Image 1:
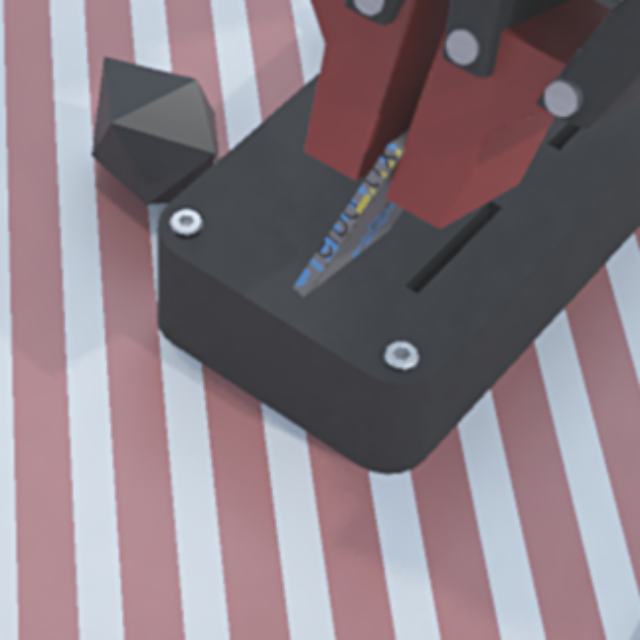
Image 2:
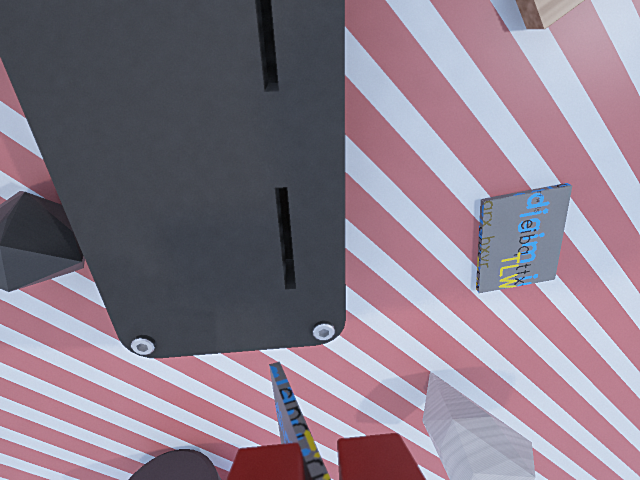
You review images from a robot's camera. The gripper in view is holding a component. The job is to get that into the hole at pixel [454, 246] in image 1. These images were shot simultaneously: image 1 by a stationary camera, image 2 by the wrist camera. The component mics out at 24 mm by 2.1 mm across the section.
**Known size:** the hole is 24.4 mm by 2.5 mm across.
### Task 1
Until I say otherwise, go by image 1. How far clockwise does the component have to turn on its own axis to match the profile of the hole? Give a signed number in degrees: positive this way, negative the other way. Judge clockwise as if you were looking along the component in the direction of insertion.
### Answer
0
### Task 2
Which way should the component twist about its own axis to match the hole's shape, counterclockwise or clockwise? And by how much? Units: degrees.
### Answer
0 degrees
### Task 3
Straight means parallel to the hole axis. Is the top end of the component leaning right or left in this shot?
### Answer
Right.
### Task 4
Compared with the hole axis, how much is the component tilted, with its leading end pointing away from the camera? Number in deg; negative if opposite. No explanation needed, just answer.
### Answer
-5
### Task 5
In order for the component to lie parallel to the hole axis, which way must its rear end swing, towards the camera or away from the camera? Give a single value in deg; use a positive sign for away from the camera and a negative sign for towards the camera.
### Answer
-5
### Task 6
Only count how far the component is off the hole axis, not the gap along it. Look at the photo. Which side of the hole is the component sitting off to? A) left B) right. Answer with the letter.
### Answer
A
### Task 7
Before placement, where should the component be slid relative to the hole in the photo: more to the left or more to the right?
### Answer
It should be slid more to the right.
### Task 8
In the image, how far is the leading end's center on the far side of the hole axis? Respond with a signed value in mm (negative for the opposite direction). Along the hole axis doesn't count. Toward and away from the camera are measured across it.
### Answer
-23.2
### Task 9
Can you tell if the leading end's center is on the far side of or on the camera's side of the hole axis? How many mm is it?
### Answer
camera's side, 23.2 mm
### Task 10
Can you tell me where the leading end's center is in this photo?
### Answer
x=341, y=258
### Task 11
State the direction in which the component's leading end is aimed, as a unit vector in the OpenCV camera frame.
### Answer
[-0.38, 0.67, 0.64]
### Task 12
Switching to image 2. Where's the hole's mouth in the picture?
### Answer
x=286, y=242
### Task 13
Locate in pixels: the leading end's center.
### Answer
x=281, y=414
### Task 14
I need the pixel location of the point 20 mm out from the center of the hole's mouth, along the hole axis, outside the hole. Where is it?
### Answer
x=285, y=303
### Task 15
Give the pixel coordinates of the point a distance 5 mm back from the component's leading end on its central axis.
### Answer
x=288, y=431
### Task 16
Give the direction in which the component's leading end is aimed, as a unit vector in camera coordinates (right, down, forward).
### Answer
[-0.33, -0.22, 0.92]
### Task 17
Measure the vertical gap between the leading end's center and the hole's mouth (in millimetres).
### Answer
19.3 mm
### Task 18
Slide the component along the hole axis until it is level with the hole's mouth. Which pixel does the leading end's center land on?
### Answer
x=283, y=343
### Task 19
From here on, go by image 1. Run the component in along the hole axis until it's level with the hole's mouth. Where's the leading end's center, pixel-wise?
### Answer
x=333, y=341
